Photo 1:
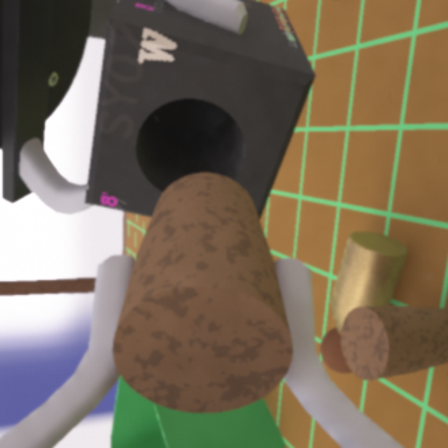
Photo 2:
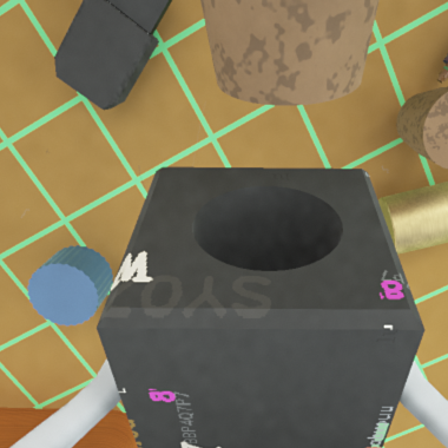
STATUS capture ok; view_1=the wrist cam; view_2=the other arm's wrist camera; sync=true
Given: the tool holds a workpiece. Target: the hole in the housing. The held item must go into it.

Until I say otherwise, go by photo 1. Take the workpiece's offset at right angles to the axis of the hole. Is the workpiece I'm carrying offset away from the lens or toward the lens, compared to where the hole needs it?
It's offset away from the lens.
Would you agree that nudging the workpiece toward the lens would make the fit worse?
No
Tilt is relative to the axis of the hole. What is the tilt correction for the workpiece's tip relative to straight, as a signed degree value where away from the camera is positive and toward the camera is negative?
-2°
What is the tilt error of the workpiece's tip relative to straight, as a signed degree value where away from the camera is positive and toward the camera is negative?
+2°
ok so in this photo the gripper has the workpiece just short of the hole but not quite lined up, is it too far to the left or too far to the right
too far to the right
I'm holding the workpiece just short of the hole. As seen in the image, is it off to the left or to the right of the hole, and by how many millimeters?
To the right, 3.9 mm
